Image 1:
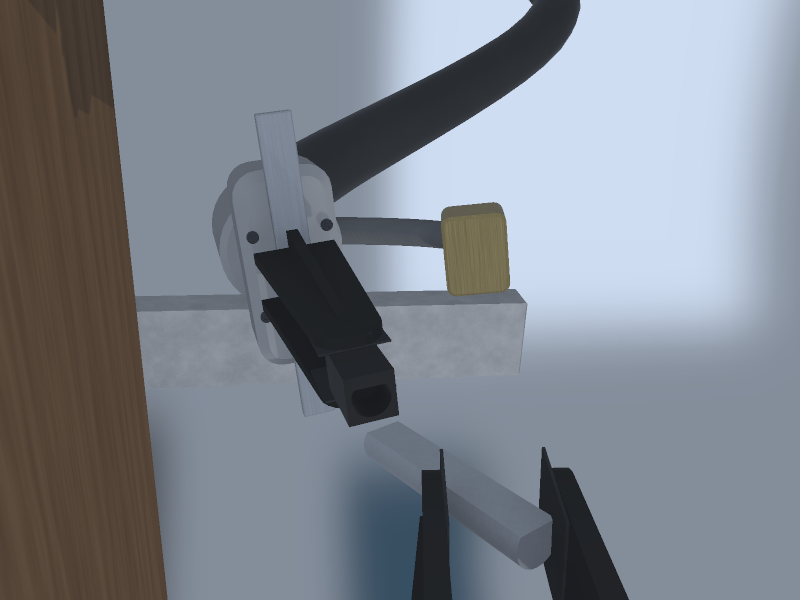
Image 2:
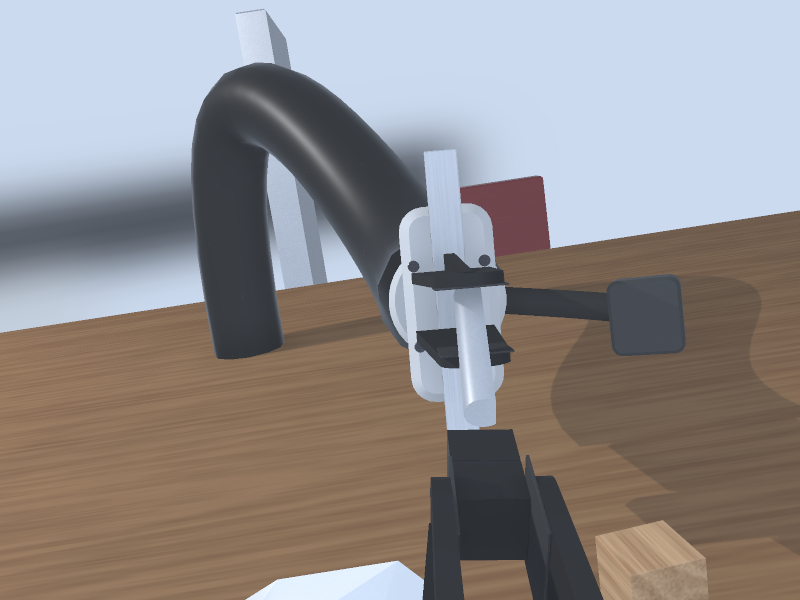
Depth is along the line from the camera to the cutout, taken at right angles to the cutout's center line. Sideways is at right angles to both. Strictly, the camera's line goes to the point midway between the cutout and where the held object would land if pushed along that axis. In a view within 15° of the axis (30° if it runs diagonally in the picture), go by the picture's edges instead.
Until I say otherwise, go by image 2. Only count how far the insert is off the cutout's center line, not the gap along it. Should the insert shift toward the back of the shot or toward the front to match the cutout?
Toward the front
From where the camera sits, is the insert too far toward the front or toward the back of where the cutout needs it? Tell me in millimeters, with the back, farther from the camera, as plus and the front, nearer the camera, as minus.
+4.8 mm
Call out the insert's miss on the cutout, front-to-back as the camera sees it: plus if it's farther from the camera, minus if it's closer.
+4.8 mm
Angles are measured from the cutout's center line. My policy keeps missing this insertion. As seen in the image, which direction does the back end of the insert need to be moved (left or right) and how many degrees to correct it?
Left, 3 degrees
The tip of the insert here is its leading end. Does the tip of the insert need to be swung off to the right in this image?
Yes.
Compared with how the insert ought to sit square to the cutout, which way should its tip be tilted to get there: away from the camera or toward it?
Toward it
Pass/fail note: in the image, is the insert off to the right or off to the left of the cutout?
Off to the right
